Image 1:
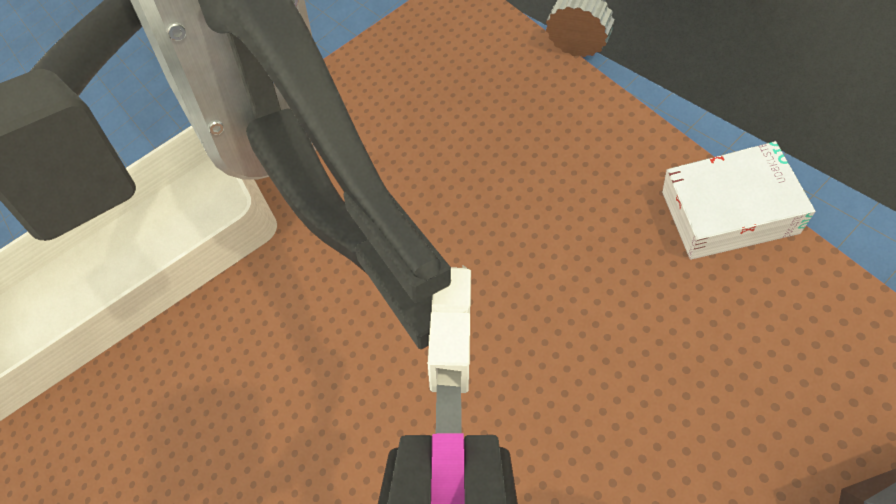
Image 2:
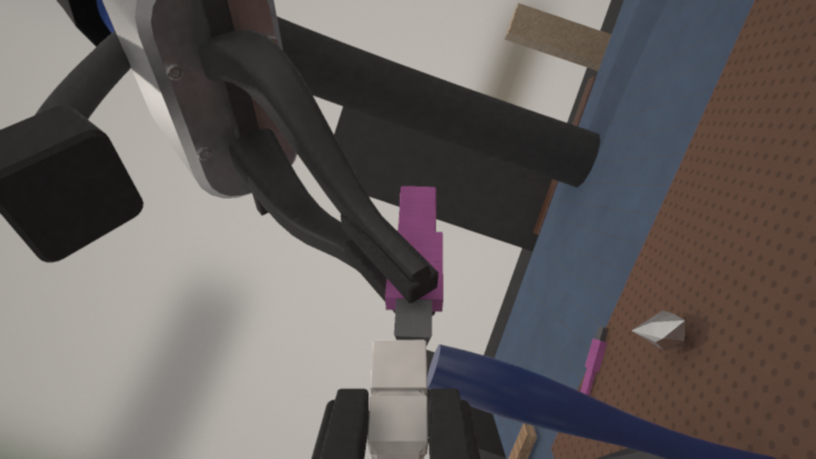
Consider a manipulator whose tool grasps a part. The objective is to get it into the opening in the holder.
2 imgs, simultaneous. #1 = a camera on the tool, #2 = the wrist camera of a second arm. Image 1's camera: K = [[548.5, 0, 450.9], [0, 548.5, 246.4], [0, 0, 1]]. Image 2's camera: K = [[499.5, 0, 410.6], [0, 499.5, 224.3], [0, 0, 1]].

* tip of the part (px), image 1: [449, 393]
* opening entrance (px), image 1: [448, 379]
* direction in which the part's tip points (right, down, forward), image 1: [0.00, -0.78, 0.62]
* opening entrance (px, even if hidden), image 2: [399, 347]
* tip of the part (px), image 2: [412, 341]
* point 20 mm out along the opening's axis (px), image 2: [400, 276]
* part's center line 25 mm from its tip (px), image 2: [415, 259]
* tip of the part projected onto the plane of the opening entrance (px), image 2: [412, 347]
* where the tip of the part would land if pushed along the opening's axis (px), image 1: [449, 386]

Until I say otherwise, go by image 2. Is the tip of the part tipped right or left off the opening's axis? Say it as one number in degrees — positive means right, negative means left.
-2

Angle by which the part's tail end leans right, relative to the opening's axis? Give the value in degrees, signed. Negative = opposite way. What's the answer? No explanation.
2

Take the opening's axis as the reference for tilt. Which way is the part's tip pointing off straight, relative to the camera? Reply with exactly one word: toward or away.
toward

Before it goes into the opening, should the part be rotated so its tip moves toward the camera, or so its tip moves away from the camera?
It should be rotated so its tip moves away from the camera.

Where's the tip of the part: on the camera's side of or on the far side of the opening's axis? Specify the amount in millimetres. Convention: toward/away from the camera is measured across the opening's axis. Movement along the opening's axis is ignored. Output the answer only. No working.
0.1 mm to the far side

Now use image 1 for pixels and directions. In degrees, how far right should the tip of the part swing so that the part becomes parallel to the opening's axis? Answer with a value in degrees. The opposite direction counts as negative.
2

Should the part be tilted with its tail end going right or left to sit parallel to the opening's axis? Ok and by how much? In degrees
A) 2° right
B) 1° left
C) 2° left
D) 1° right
C
